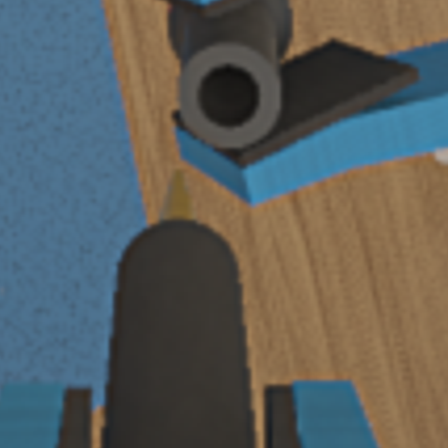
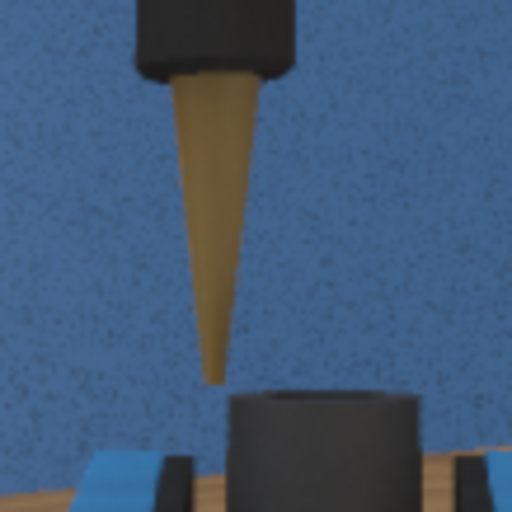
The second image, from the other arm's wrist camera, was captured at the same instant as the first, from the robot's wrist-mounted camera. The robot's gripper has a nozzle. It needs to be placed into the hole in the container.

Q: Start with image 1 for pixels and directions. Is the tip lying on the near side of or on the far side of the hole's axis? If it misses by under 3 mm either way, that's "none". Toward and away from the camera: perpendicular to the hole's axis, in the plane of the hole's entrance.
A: Far side

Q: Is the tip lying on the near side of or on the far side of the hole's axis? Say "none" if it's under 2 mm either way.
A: Far side

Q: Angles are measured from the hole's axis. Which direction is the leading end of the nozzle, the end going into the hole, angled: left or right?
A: left
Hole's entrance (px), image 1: (228, 96)
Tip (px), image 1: (177, 175)
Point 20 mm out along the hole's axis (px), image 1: (227, 162)
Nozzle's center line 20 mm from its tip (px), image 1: (178, 257)
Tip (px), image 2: (214, 384)
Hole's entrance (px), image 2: (324, 395)
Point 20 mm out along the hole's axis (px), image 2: (324, 111)
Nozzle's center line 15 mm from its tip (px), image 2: (215, 183)
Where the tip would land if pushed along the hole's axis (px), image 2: (214, 387)
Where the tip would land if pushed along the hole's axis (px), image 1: (178, 174)
